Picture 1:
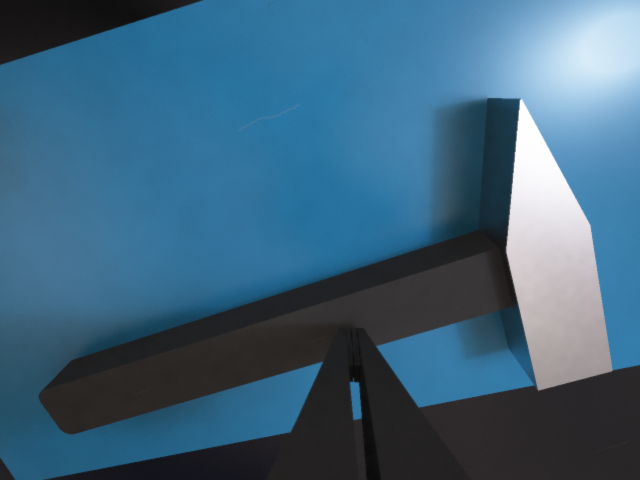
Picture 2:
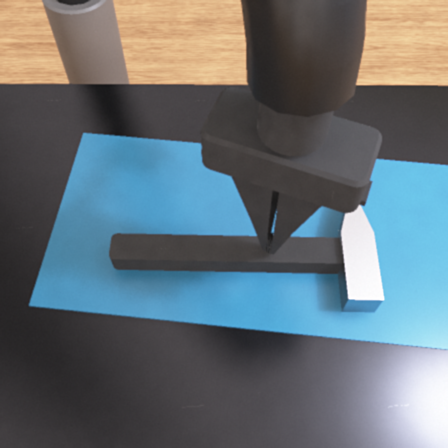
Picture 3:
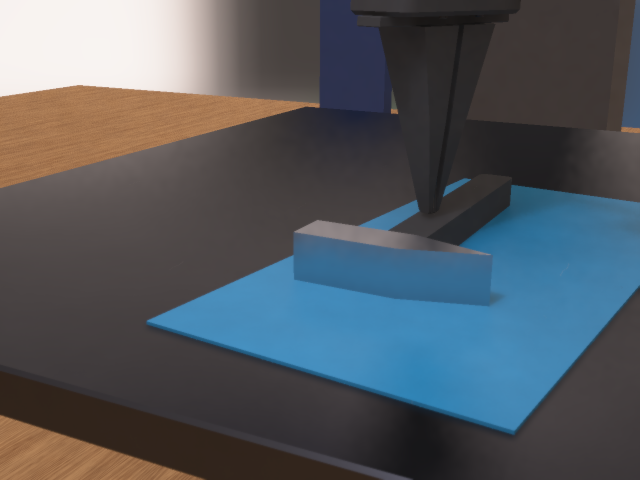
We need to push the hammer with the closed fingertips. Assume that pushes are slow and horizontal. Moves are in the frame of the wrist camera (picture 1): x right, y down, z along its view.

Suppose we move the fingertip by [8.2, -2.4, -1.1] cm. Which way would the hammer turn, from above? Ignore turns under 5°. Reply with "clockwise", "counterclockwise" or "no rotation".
no rotation

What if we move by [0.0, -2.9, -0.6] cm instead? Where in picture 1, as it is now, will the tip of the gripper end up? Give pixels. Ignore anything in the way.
[351, 266]
